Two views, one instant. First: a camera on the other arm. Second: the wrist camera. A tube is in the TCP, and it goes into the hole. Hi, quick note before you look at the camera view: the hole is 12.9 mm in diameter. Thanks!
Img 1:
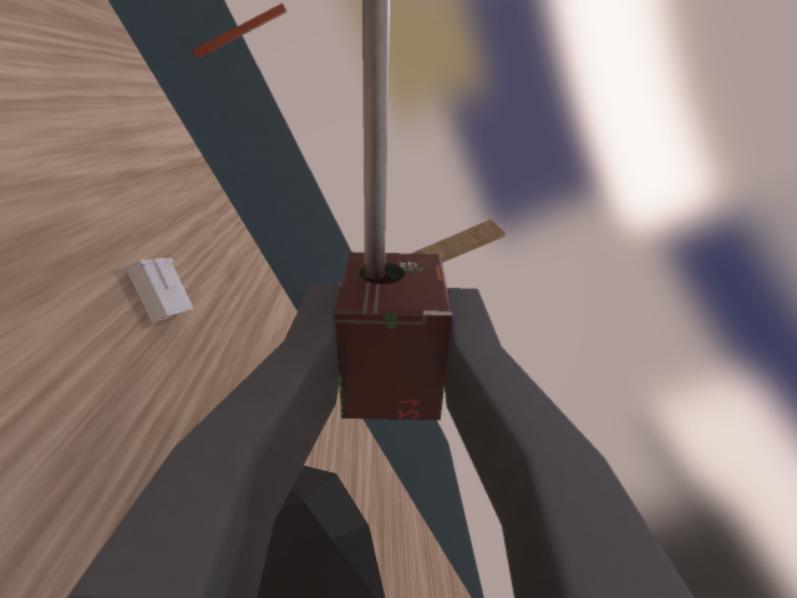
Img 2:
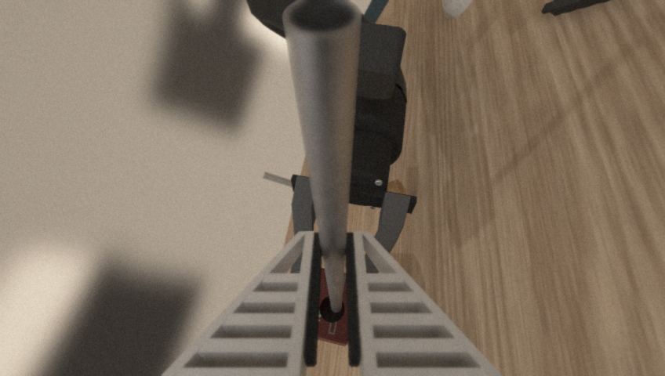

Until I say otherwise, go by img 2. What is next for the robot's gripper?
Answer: It's lined up and straight, so guide it straight in.
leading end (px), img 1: (374, 274)
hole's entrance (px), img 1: (382, 272)
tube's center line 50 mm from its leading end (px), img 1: (375, 65)
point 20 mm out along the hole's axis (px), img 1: (382, 202)
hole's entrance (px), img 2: (332, 308)
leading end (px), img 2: (336, 306)
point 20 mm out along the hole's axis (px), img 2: (331, 302)
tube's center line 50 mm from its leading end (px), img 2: (335, 286)
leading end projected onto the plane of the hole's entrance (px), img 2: (336, 306)
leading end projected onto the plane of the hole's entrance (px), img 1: (374, 274)
